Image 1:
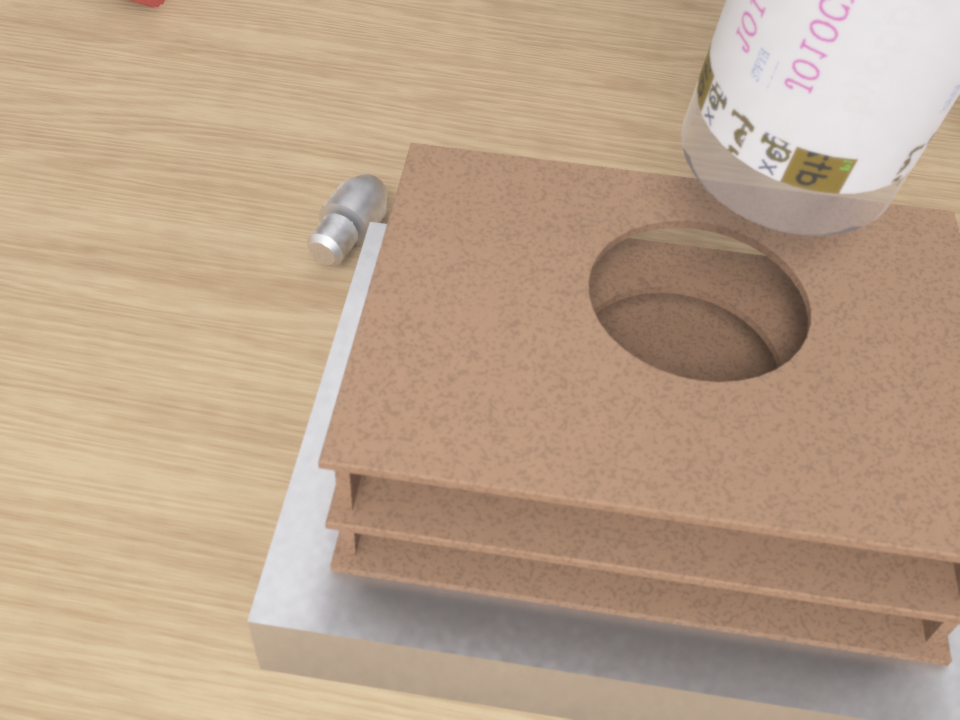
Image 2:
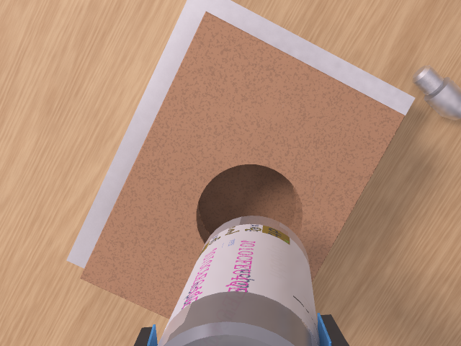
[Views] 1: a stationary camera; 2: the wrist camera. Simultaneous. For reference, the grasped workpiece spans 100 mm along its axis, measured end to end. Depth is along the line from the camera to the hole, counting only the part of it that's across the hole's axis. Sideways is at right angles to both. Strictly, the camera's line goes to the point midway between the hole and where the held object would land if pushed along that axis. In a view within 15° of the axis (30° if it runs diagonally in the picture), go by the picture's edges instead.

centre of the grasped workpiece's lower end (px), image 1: (785, 160)
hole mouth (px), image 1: (699, 295)
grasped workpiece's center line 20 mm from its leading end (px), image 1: (823, 80)
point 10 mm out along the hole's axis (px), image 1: (709, 263)
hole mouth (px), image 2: (249, 216)
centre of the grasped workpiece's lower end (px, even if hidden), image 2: (254, 266)
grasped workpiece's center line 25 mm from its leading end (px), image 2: (250, 293)
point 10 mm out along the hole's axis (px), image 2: (250, 222)
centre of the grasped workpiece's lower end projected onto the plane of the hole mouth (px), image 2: (250, 239)
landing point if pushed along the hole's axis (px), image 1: (740, 285)
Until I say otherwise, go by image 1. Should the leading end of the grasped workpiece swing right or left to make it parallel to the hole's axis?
right
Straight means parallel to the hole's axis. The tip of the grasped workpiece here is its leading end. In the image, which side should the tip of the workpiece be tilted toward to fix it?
Right
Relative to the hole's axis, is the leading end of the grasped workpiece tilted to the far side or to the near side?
far side
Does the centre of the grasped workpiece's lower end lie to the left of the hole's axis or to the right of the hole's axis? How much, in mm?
8.0 mm right
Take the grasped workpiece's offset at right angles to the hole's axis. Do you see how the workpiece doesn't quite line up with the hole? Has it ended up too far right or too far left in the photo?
It's ended up too far right.
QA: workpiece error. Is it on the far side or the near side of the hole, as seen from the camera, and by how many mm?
Far side, 7.0 mm
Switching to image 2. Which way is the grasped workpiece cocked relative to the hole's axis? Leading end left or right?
right
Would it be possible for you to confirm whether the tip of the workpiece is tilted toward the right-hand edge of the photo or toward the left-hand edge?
It is tilted toward the right-hand edge.
